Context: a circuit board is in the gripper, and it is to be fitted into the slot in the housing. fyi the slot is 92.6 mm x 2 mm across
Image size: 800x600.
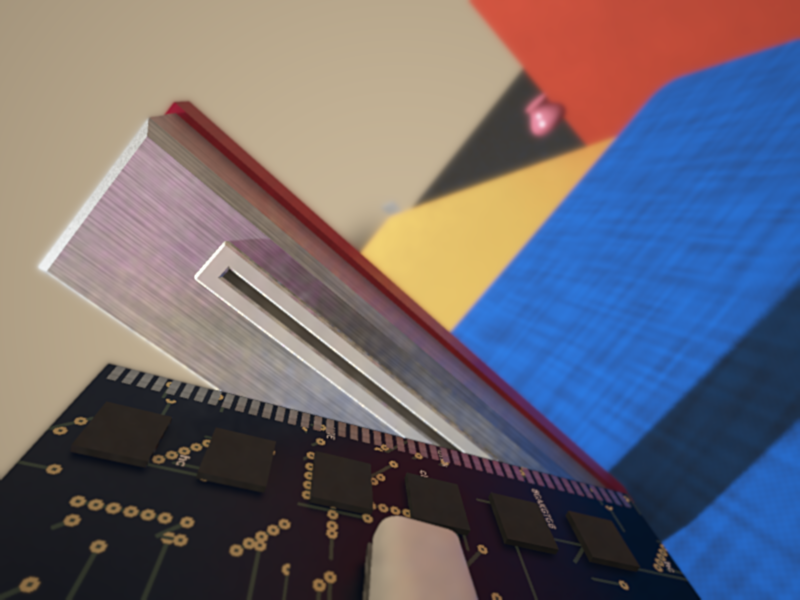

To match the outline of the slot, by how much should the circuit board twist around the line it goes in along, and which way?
Clockwise, 23.3°.
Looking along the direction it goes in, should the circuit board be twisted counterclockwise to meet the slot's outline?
No.
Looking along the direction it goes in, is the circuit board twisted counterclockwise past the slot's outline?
Yes.
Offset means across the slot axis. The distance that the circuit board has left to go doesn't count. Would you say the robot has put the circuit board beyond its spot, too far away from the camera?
No
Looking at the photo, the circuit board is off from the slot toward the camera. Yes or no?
Yes
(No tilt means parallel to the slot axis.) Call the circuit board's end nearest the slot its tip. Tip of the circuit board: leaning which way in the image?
Left
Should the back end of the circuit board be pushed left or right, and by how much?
Left, 3.0°
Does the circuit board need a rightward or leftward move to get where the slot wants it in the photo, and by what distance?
Rightward, 4.9 mm
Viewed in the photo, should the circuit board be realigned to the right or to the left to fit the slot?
Right
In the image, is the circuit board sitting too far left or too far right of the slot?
Left
